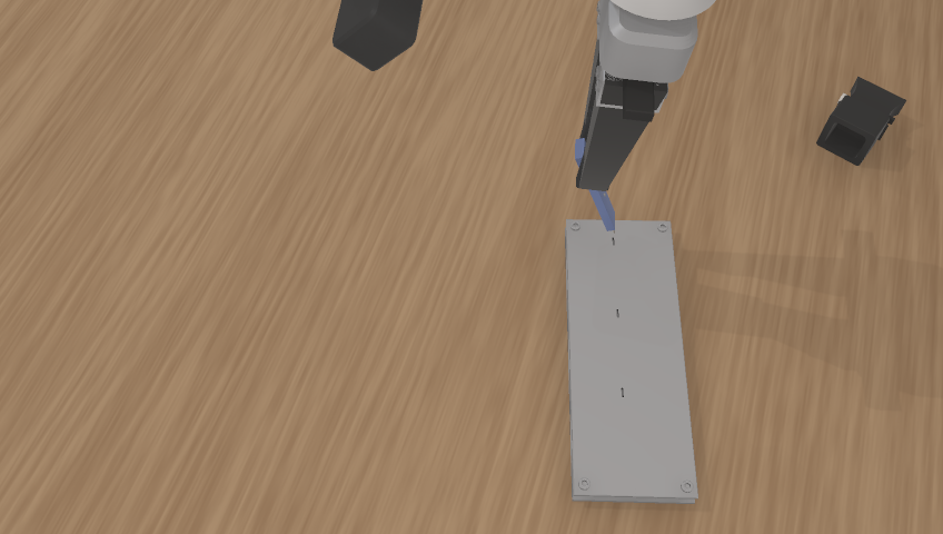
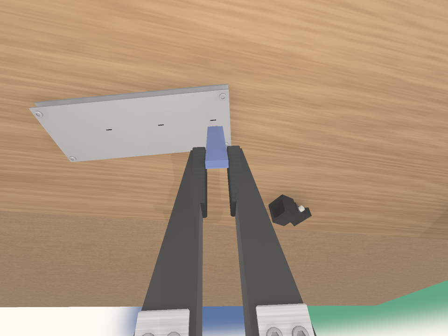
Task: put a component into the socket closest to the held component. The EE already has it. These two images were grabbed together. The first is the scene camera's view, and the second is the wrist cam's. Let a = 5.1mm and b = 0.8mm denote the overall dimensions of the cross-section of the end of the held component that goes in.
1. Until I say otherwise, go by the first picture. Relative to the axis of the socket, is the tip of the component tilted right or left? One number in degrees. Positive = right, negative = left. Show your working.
Tip at [614, 229]
50 mm back along its center line: [593, 181]
If it were straight, that would be at [625, 179]
The difference has a component of 30.9 px left
At about 1.86 px/mm, that's 30.9 / 1.86 = 16.6 mm
Its tail end leans asin(16.6 / 50) = 19° that way, so its tip points right
Answer: +19

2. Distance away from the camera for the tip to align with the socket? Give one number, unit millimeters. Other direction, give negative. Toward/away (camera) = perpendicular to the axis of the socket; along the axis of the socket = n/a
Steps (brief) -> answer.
The first picture: tip at [614, 229], socket at [613, 241]
The second picture: tip at [215, 126], socket at [213, 120]
Let g be the gap along the axis, d the offset away from the first picture's camera, and s the offset to the right in the first picture
s ≈ -0.8 mm
In the first picture it looks 6.8 mm out along the axis: 0.55 g + 0.84 d = 6.8
In the second picture it looks 1.4 mm across the axis (right is positive): 0.98 d - 0.19 s = 1.4
Solving: g = 10.4 mm, d = 1.3 mm
Answer: -1.3

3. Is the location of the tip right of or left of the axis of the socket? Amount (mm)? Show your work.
Tip at [614, 229], socket at [613, 241]
Gap along the axis ≈ 10.6 mm
Pushed straight in, it lands at [612, 239]
Its miss has a component of 1.4 px left
Scale that way ≈ 1.69 px/mm
Offset = 1.4 / 1.69 = 0.8 mm
Answer: left, 0.8 mm
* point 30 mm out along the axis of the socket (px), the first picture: [619, 213]
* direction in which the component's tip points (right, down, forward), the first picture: [0.36, 0.49, 0.79]
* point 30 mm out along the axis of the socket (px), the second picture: [214, 140]
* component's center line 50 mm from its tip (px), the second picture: [216, 145]
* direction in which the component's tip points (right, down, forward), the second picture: [-0.03, -0.43, 0.90]
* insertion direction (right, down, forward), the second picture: [-0.05, -0.71, 0.70]
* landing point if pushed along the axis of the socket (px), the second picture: [214, 119]

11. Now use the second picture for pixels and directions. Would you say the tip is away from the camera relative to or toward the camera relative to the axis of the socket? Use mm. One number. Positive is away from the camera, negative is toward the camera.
-0.6

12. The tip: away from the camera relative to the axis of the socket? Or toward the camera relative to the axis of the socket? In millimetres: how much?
toward, 0.6 mm
